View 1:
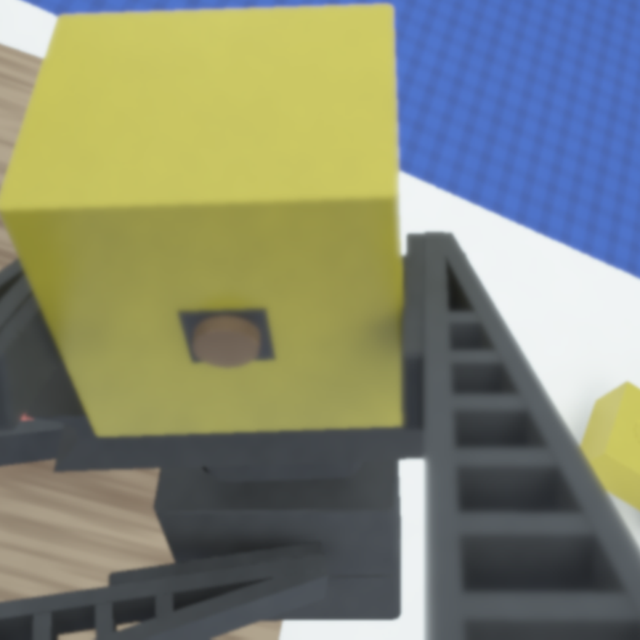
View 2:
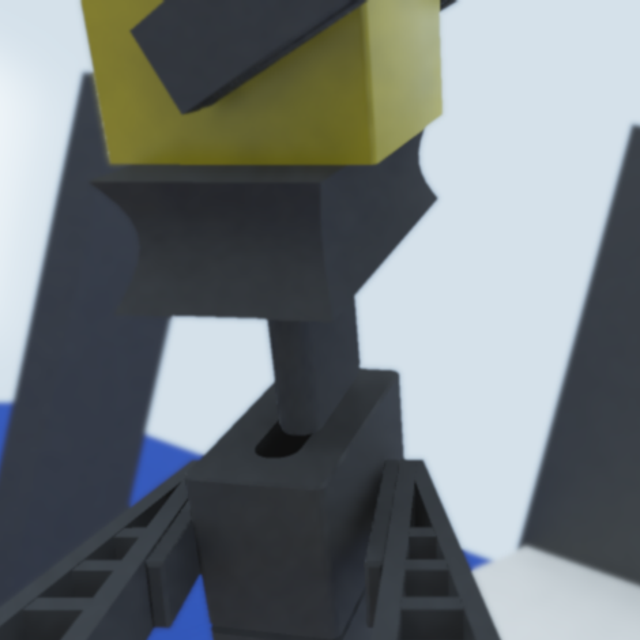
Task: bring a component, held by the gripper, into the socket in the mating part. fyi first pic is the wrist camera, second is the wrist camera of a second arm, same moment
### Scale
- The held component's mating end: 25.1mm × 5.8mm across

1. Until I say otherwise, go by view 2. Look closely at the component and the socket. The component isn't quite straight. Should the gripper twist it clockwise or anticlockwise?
clockwise
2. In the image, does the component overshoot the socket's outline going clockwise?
No.
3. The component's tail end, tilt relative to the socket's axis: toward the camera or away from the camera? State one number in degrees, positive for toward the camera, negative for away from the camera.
0
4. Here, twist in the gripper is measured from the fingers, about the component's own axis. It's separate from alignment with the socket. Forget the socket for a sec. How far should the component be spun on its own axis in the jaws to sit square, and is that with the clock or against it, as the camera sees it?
2 degrees with the clock
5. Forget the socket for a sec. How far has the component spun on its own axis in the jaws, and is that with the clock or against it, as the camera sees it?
2 degrees against the clock
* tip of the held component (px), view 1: (286, 464)
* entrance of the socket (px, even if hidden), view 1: (278, 456)
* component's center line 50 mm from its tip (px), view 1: (246, 268)
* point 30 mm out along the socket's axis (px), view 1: (257, 351)
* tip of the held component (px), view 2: (323, 397)
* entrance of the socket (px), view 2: (303, 416)
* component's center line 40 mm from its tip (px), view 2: (294, 107)
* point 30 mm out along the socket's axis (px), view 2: (281, 208)
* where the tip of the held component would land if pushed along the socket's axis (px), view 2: (324, 412)
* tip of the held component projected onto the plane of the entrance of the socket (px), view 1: (287, 471)
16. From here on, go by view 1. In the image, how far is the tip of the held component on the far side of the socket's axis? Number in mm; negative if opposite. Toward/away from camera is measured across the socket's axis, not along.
-3.0
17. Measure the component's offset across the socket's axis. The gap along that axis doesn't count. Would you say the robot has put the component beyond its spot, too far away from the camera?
No
